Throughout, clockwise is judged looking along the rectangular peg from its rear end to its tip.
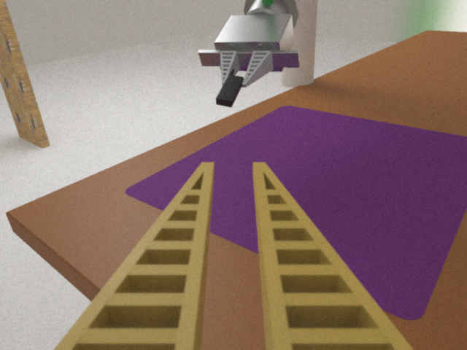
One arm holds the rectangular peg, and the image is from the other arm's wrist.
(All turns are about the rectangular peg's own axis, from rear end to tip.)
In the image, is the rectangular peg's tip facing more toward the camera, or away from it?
toward

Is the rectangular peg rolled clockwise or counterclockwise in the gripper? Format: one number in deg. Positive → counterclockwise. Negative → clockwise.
+10
